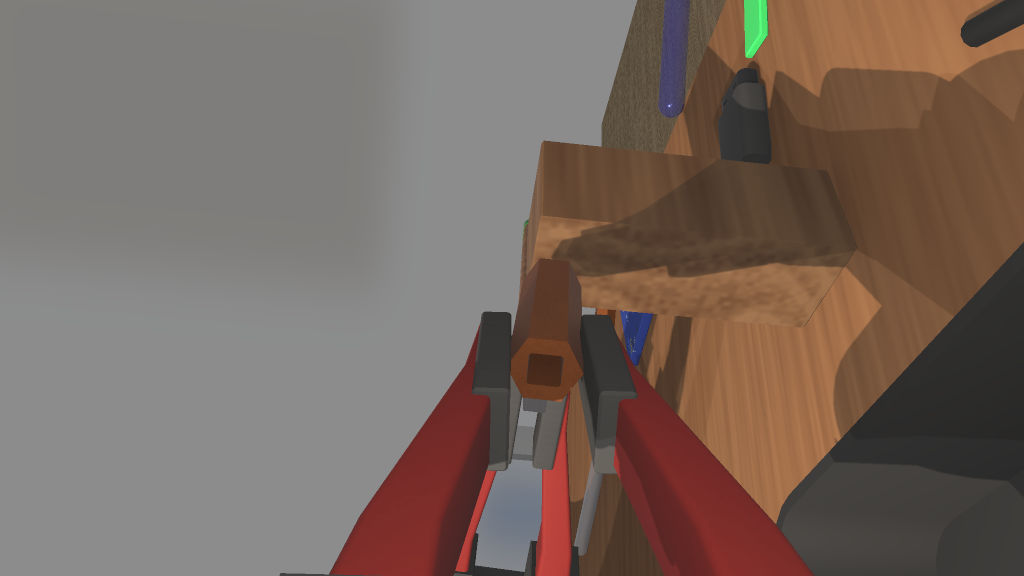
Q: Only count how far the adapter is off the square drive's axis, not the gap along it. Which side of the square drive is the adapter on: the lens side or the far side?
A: the lens side
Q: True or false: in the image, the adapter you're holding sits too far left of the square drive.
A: False
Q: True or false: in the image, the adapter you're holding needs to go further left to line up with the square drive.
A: True
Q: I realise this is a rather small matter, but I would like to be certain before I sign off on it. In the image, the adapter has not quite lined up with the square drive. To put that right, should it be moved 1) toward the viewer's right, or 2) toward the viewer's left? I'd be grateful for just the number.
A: 2
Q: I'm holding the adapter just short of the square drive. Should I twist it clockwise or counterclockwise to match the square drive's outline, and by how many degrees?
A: Clockwise, 2.0 degrees.
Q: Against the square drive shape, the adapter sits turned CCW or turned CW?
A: CCW
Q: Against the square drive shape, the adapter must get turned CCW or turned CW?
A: CW
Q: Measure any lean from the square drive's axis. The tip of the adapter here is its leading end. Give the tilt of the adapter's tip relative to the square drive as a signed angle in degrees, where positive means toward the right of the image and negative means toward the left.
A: +2.9°
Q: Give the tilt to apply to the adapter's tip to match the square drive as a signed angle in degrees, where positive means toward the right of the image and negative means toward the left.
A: -2.9°
